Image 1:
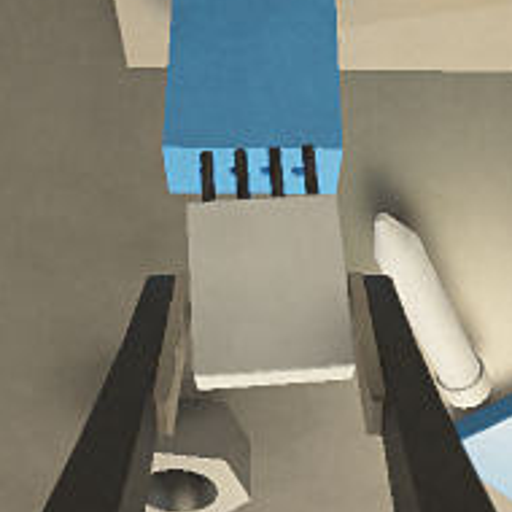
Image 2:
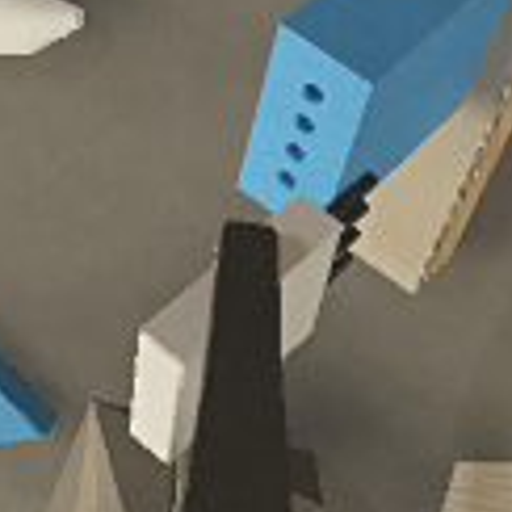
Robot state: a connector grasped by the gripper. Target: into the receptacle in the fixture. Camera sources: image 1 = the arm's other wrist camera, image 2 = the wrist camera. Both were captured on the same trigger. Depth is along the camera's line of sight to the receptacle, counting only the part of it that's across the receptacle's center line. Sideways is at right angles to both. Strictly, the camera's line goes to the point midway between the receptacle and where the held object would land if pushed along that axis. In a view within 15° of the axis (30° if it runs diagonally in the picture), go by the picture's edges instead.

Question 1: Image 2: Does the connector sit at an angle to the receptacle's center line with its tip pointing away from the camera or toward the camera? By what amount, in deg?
Toward, 5.0 degrees
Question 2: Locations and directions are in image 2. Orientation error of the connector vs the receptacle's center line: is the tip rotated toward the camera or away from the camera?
Toward
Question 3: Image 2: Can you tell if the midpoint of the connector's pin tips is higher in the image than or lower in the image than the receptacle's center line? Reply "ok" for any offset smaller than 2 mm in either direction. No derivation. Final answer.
Lower
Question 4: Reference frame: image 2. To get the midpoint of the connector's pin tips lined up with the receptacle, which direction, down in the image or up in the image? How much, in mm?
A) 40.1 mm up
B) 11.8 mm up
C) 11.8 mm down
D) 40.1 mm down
B
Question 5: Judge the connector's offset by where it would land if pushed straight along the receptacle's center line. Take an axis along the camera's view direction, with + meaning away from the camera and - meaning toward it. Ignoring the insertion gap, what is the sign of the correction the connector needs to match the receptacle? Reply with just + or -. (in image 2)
+
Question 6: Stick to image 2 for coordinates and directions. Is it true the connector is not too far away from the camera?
Yes
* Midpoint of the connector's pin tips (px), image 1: (257, 150)
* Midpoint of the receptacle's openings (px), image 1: (252, 171)
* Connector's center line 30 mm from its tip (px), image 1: (272, 339)
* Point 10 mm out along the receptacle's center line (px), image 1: (252, 224)
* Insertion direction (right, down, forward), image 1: [0.00, -0.89, 0.45]
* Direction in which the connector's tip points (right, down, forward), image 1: [-0.07, -0.91, 0.40]
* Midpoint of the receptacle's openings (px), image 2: (299, 139)
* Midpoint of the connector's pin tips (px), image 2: (358, 218)
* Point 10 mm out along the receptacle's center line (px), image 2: (250, 182)
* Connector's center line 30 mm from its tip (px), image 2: (188, 370)
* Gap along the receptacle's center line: 4.4 mm
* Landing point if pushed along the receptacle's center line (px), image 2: (378, 199)
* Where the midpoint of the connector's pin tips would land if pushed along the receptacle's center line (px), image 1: (257, 126)
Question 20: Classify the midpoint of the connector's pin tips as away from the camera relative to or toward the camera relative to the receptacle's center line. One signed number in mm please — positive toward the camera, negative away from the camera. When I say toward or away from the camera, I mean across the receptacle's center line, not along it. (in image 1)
12.3
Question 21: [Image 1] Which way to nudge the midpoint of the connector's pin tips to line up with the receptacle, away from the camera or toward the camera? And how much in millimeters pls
Away, 12.3 mm
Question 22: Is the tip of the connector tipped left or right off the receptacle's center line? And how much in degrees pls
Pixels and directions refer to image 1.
Left, 4.2 degrees
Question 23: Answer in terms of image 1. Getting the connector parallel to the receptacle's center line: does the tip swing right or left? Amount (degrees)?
Right, 4.2 degrees
